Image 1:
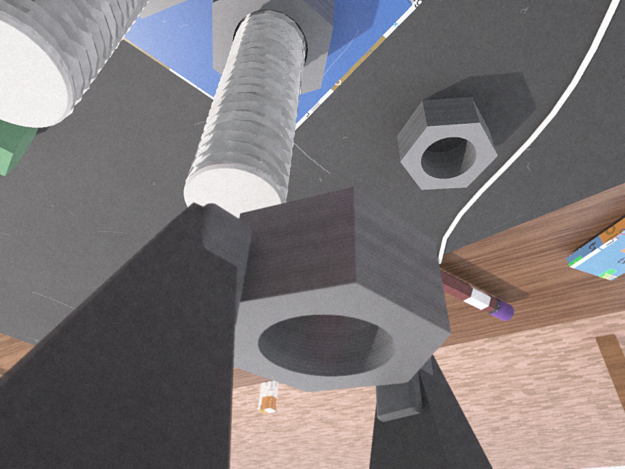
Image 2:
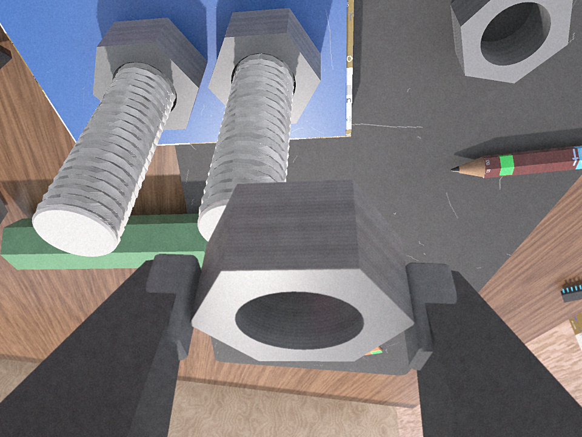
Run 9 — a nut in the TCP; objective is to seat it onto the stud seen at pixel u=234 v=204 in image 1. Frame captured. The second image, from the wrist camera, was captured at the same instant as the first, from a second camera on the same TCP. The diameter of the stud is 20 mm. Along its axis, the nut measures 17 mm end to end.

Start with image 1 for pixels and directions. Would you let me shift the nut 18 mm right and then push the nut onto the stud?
No. That move goes the wrong way. Move the nut 18 mm left. Then push it straight on.
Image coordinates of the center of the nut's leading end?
(328, 259)
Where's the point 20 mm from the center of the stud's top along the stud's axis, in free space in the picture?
(213, 294)
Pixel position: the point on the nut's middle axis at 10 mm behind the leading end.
(327, 309)
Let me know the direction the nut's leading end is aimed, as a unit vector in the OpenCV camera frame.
[0.04, -0.77, 0.64]
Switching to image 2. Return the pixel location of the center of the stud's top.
(239, 231)
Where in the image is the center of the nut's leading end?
(301, 240)
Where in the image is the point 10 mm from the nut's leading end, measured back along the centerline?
(300, 286)
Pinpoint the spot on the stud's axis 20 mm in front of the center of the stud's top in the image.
(226, 310)
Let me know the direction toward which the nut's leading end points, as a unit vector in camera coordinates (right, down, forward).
[0.04, -0.77, 0.64]
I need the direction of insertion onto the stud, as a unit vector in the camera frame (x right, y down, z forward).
[0.05, -0.77, 0.63]
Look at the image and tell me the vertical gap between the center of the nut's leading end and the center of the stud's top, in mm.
11 mm
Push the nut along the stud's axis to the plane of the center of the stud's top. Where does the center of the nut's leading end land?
(303, 199)
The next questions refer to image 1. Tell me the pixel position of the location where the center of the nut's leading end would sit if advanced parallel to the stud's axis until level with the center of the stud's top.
(330, 216)
